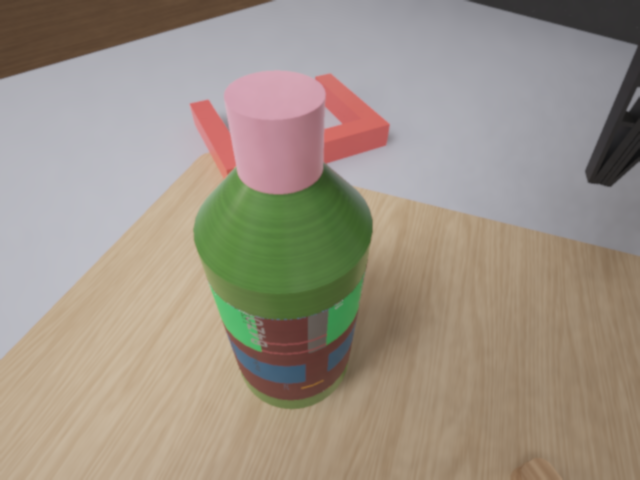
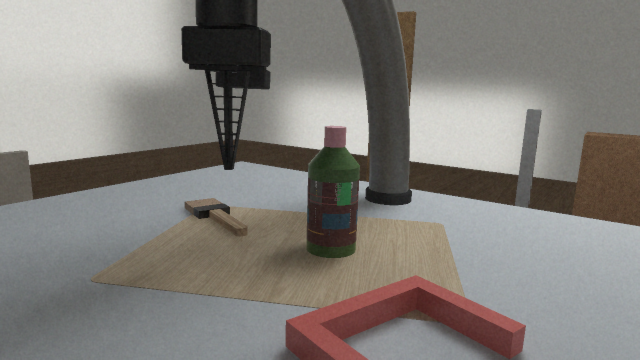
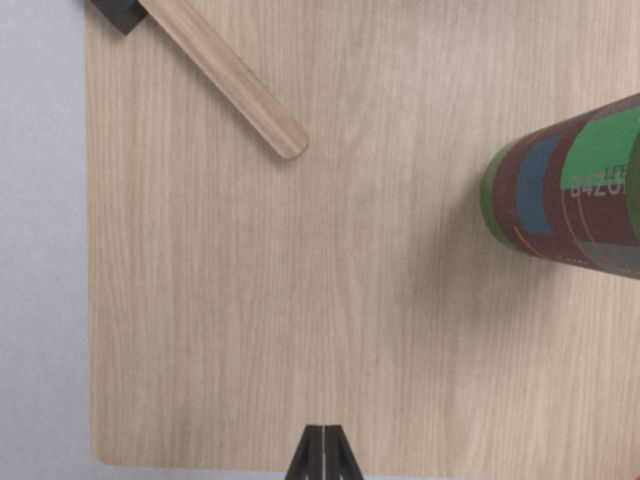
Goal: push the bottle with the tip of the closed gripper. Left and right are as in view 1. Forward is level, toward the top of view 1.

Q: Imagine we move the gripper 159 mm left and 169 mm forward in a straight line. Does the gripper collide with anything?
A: No
